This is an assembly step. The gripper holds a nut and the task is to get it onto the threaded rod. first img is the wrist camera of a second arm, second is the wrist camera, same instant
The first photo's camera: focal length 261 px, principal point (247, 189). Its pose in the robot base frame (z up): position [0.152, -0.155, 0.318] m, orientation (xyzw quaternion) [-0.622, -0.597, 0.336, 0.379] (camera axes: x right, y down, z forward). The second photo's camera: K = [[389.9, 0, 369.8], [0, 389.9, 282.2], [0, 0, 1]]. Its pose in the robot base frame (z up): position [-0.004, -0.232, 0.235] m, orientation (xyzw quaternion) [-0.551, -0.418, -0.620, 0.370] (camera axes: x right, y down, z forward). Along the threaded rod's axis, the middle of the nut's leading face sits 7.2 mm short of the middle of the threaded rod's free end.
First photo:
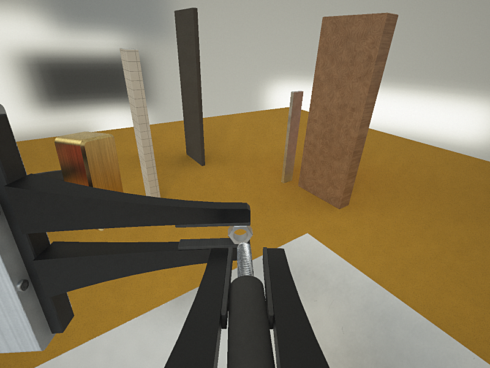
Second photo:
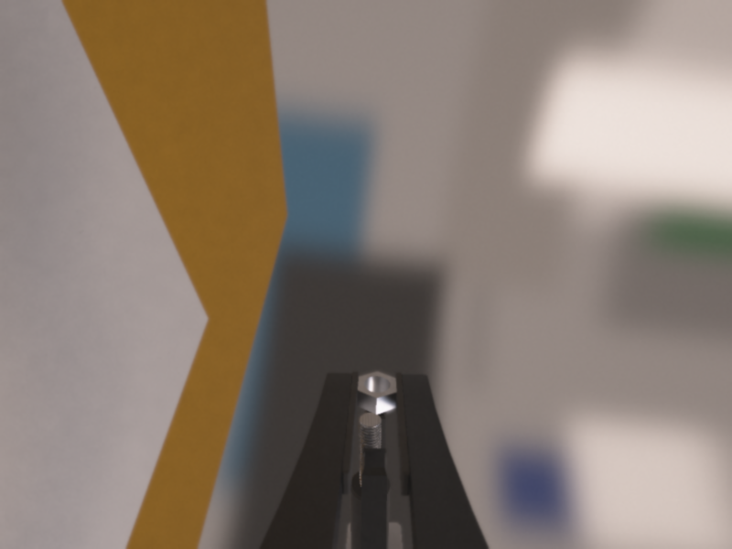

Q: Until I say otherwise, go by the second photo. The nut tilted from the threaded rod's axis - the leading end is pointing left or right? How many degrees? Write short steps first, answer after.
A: Leading end at (376, 400)
10 mm back along its center line: (378, 367)
If it were straight, that would be at (376, 367)
The difference has a component of 1.3 px right
At about 4.03 px/mm, that's 1.3 / 4.03 = 0.3 mm
Its rear end leans asin(0.3 / 10) = 2° that way, so its leading end points left
Answer: Left, 2 degrees

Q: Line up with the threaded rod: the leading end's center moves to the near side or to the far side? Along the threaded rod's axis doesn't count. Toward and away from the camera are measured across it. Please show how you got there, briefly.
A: The second photo: leading end at (376, 400), threaded rod at (370, 419)
The first photo: leading end at (240, 235), threaded rod at (244, 248)
Let g be the gap along the axis, d the offset away from the second photo's camera, and s the offset to the right in the second photo
s ≈ 1.6 mm
In the second photo it looks 4.6 mm out along the axis: 0.76 g + 0.65 d - 0.01 s = 4.6
In the first photo it looks -1.2 mm across the axis (right is positive): 1.0 d + 0.06 s = -1.2
Solving: g = 7.2 mm, d = -1.3 mm
Answer: Far side

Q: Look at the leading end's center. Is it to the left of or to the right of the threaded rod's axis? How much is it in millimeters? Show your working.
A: Leading end at (376, 400), threaded rod at (370, 419)
Gap along the axis ≈ 7.2 mm
Pushed straight on, it lands at (376, 422)
Its miss has a component of 6.0 px right
Scale that way ≈ 3.76 px/mm
Offset = 6.0 / 3.76 = 1.6 mm
Answer: Right, 1.6 mm
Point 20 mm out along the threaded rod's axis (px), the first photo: (242, 223)
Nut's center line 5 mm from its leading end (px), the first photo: (240, 229)
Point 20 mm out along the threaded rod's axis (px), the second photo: (370, 354)
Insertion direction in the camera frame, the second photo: [0.00, 0.93, 0.36]
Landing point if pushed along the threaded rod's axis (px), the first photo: (240, 244)
